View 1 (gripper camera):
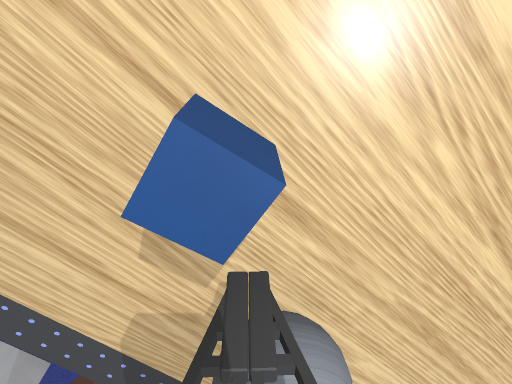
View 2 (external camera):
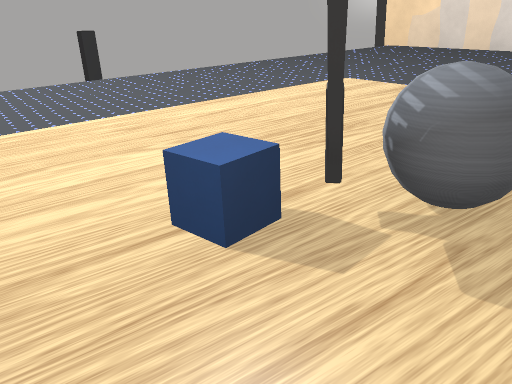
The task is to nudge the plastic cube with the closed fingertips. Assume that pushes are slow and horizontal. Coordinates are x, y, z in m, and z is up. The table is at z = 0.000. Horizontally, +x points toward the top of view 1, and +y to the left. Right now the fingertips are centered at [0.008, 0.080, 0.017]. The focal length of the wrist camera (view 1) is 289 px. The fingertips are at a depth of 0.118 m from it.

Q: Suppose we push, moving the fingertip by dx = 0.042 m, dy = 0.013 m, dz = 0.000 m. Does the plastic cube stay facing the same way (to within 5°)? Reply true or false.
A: false
